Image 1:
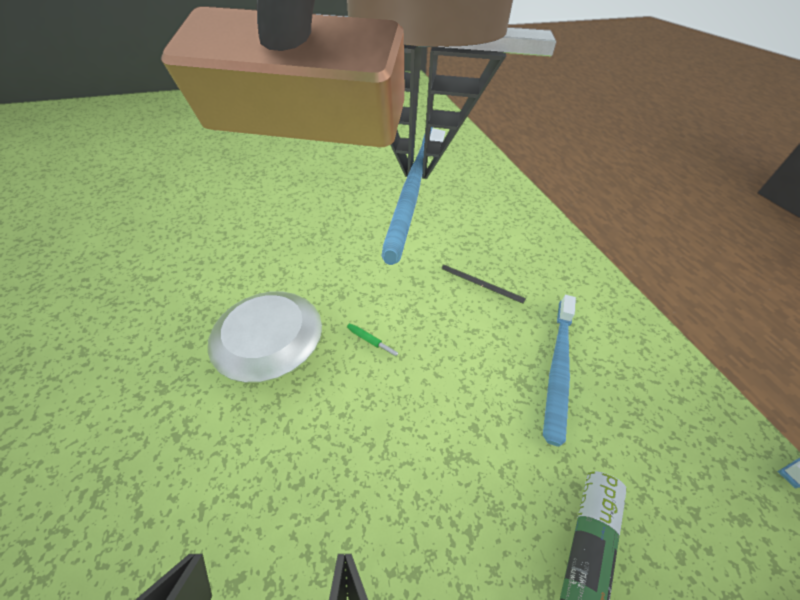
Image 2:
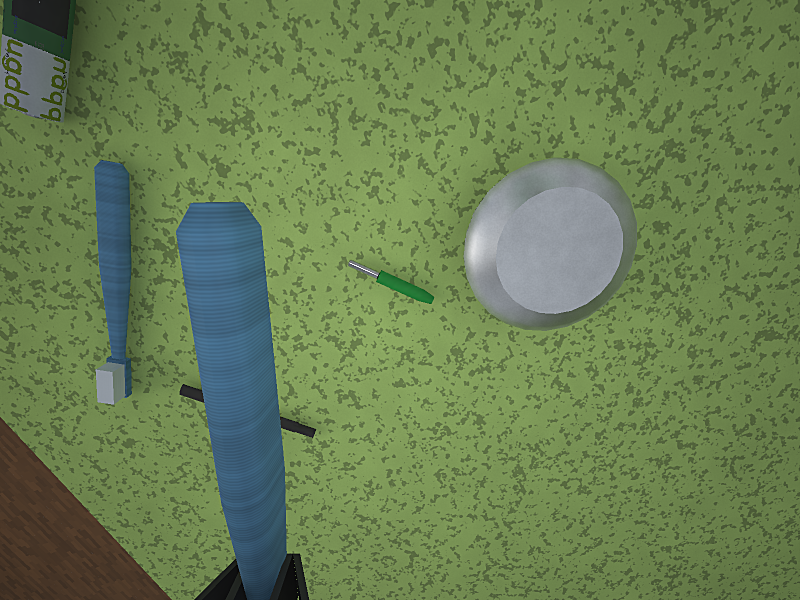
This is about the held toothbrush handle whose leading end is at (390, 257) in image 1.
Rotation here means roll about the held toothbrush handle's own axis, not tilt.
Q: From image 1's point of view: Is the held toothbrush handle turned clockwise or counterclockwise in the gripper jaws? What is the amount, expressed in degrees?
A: 7° clockwise
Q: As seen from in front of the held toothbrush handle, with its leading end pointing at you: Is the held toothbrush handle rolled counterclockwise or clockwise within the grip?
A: clockwise
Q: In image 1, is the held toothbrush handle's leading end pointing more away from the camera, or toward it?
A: toward
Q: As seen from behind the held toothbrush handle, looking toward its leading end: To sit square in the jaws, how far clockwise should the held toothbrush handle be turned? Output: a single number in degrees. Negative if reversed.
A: 7
